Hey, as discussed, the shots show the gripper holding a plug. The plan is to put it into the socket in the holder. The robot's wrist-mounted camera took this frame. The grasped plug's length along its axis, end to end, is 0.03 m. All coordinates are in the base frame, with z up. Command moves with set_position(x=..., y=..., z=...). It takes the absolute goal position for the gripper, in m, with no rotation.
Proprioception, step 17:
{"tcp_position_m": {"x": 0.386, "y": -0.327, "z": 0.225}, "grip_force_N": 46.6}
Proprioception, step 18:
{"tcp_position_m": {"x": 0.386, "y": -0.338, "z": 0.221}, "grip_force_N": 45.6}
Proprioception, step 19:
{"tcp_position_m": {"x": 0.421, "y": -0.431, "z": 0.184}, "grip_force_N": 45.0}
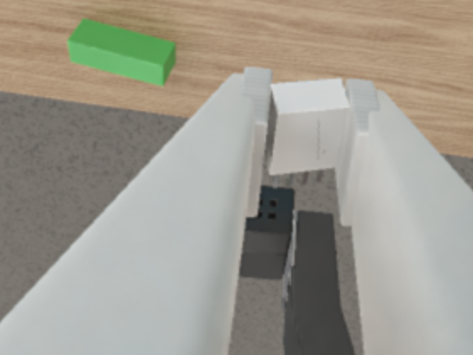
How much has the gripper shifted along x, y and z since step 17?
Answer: {"x": 0.035, "y": -0.104, "z": -0.041}
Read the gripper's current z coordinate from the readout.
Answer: 0.184
